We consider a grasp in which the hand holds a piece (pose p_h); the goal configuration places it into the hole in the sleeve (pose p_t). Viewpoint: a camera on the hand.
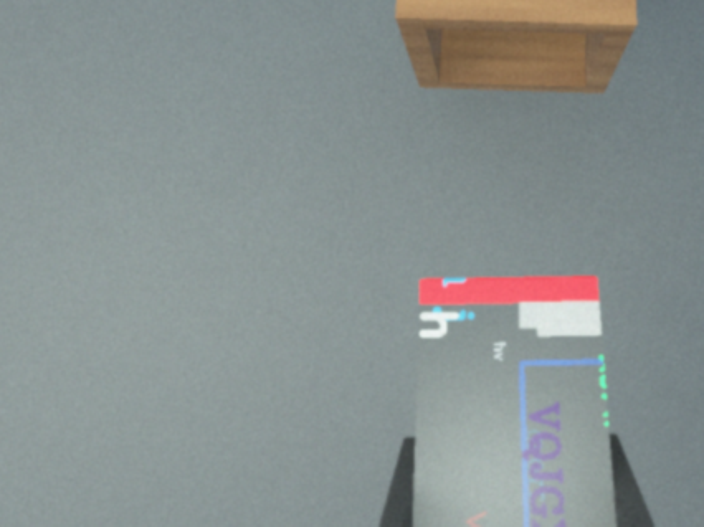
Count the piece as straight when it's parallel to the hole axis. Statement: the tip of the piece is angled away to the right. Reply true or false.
false
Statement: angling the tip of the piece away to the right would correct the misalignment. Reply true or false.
true
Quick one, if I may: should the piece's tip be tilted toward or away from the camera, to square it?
Toward
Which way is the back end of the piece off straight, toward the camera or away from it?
Toward the camera, by 13°.
